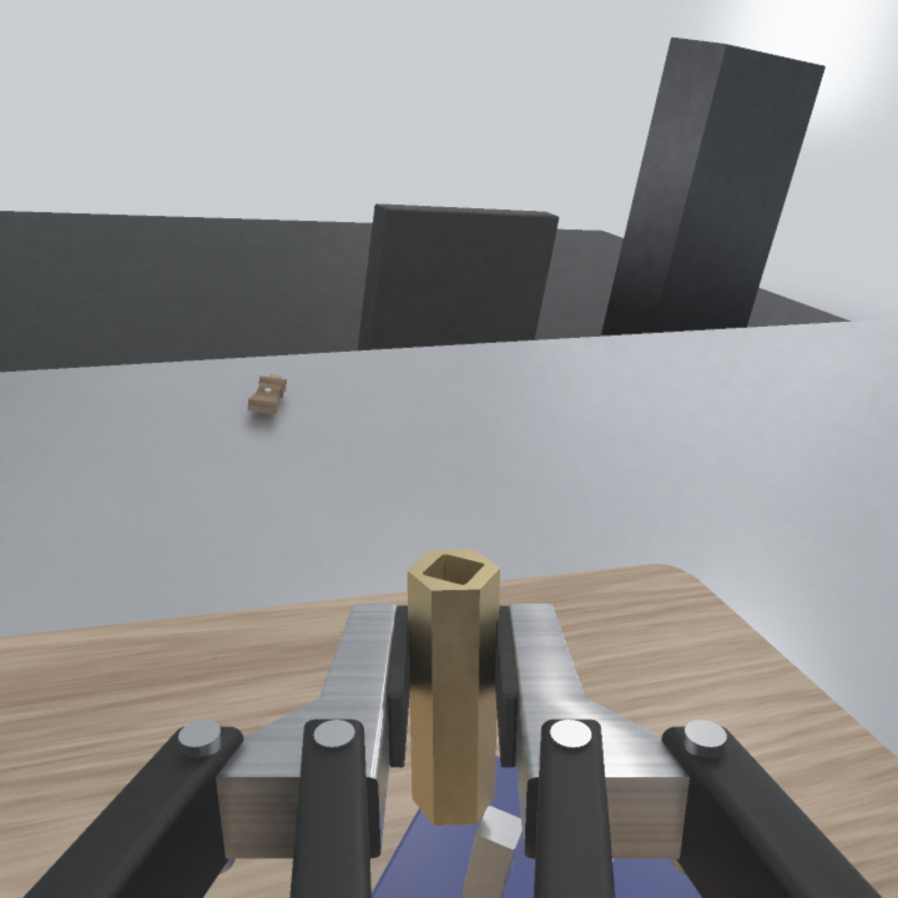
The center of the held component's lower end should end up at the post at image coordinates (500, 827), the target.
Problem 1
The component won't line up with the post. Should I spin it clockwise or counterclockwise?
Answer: Spin it 7° counterclockwise.

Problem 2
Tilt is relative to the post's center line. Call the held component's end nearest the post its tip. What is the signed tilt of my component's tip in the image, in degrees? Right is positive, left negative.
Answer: 9°

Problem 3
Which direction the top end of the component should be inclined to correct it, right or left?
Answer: It should be inclined to the right.

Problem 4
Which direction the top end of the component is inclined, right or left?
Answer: It is inclined to the left.

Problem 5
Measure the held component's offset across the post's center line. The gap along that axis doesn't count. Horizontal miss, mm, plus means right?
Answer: -8.1 mm

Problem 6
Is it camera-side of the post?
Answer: No.

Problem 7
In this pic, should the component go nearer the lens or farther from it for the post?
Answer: Nearer

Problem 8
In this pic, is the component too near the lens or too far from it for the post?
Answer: Too far
